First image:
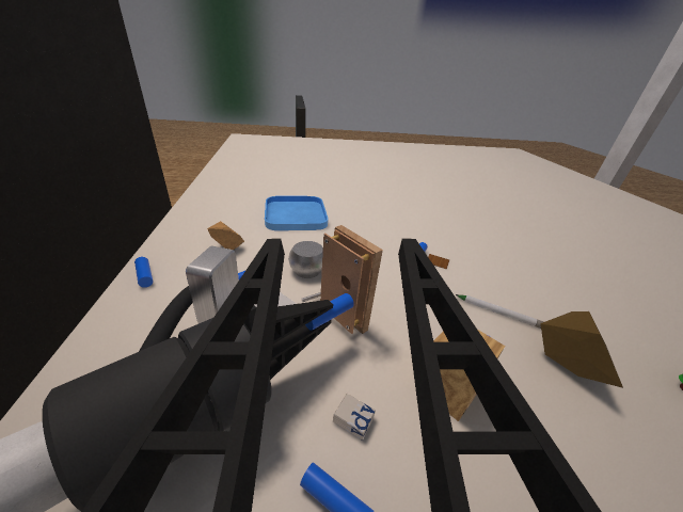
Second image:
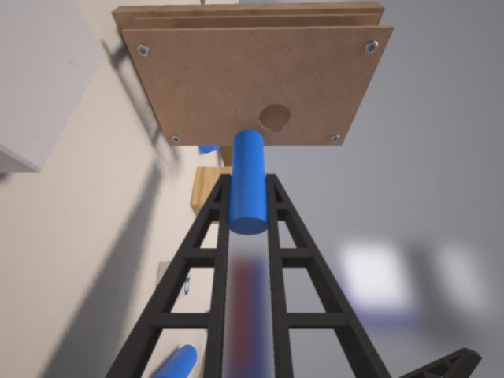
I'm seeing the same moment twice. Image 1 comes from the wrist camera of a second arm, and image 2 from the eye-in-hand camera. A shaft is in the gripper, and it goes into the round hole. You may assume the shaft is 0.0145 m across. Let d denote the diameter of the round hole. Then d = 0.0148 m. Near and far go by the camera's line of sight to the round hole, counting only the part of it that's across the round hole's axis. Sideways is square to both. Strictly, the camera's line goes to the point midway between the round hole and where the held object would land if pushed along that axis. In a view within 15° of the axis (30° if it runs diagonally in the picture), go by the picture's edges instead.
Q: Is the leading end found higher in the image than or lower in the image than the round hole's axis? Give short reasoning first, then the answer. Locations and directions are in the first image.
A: Leading end at [348, 300], round hole at [345, 282]
Gap along the axis ≈ 3.8 mm
Pushed straight in, it lands at [351, 299]
Its miss has a component of 17.1 px down in the image
Scale that way ≈ 1.09 px/mm
Offset = 17.1 / 1.09 = 15.7 mm
So: lower
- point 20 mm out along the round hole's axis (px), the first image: [328, 291]
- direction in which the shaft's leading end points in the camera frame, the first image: [0.75, -0.30, 0.59]
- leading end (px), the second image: [248, 141]
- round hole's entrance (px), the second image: [274, 118]
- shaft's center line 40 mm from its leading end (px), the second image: [248, 213]
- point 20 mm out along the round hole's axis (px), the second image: [277, 148]
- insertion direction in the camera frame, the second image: [0.01, -0.80, 0.60]
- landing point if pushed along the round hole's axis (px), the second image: [248, 136]
